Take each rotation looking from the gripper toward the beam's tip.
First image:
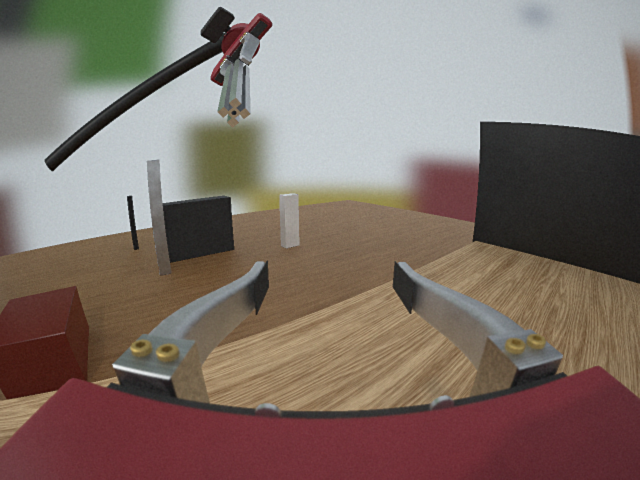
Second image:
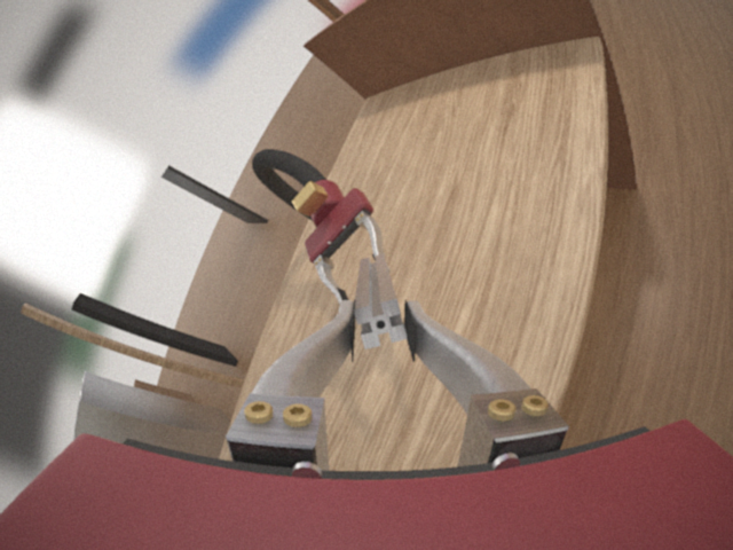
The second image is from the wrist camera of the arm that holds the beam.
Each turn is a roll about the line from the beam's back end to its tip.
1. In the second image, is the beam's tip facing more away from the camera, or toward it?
Away
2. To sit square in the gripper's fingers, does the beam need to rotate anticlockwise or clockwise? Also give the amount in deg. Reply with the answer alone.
Clockwise, 16°
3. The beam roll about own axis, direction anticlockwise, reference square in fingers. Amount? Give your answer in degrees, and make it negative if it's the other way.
16
